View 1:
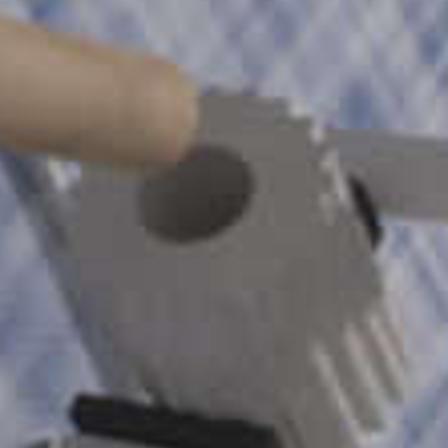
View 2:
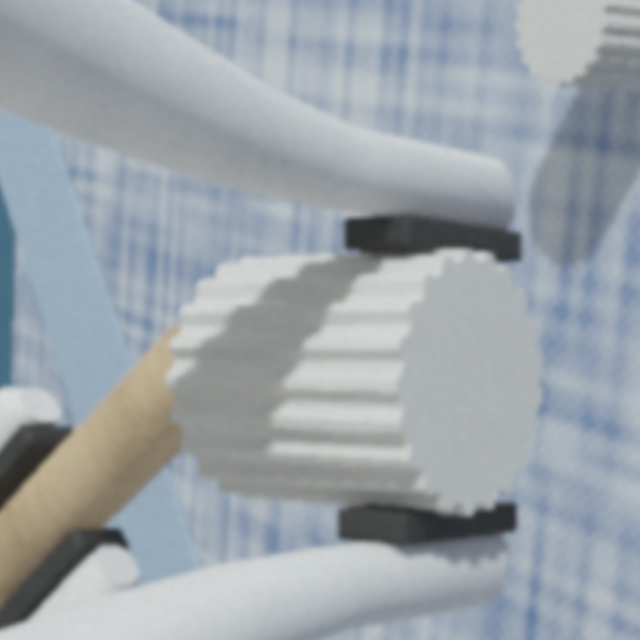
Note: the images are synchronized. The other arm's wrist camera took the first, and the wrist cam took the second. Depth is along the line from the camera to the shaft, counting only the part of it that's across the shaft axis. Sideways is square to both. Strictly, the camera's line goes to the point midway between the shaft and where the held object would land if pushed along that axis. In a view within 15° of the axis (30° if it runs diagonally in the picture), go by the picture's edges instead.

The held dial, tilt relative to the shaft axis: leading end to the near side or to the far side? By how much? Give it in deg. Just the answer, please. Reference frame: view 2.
far side, 9 deg
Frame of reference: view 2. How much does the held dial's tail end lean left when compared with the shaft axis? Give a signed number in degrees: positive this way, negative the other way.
-32
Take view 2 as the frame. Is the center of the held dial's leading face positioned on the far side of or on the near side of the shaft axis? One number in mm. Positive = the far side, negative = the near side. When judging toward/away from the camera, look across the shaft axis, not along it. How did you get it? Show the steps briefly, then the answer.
View 2: leading end at (251, 377), shaft at (201, 364)
View 1: leading end at (193, 193), shaft at (147, 116)
Let g be the gap along the axis, d the offset away from view 2's camera, and s the offset to the right in view 2
s ≈ 3.3 mm
In view 2 it looks 1.8 mm out along the axis: 0.71 g + 0.7 d - 0.01 s = 1.8
In view 1 it looks 3.7 mm out along the axis: 0.6 g - 0.73 d - 0.32 s = 3.7
Solving: g = 5.0 mm, d = -2.4 mm
So: -2.4
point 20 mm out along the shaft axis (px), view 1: (327, 156)
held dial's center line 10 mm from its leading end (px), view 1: (240, 287)
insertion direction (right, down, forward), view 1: [-0.73, -0.18, -0.66]
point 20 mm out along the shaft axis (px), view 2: (349, 211)
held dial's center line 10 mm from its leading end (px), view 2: (360, 379)
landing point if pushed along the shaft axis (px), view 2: (216, 411)
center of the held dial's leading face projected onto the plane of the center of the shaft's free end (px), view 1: (145, 184)
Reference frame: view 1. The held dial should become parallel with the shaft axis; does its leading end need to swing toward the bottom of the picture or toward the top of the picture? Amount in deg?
down, 33 deg
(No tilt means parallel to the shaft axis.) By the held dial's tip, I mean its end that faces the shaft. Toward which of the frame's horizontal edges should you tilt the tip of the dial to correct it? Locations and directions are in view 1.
Toward the bottom edge
